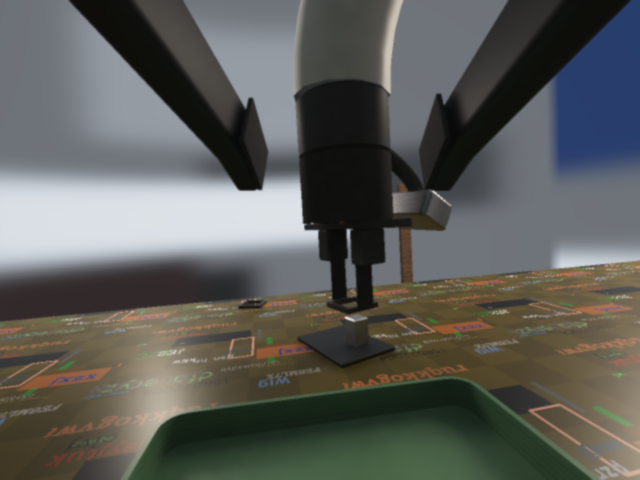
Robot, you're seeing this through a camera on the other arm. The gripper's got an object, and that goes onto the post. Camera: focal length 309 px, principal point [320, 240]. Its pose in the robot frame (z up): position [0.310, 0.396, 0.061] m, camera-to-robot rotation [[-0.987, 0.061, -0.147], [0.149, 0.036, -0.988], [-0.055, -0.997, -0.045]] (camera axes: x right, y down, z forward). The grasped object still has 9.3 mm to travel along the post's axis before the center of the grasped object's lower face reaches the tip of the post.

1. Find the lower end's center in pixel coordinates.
[352, 307]

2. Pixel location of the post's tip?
[356, 317]

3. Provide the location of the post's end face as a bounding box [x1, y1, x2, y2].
[346, 314, 366, 320]

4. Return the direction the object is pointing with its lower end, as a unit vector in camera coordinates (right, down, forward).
[0.06, 1.00, 0.04]

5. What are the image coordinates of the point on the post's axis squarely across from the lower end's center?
[355, 305]

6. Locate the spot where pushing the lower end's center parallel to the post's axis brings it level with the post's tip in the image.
[352, 318]

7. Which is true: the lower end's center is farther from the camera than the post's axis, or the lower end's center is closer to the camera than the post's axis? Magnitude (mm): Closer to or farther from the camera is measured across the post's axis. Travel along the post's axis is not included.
Can't tell exactly from this view: somewhere between 13 mm closer and 1 mm closer. A closer look or another angle would help.

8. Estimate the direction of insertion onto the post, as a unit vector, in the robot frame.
[0.00, 0.00, -1.00]

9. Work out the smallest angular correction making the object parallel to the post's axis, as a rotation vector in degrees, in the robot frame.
[0, 0, 0]

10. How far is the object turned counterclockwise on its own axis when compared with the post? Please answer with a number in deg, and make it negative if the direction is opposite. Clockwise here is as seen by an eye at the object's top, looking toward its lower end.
0.0

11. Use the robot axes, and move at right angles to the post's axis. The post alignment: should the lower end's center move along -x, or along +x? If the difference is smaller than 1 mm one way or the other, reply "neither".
-x

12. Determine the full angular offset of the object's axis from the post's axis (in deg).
0.0°
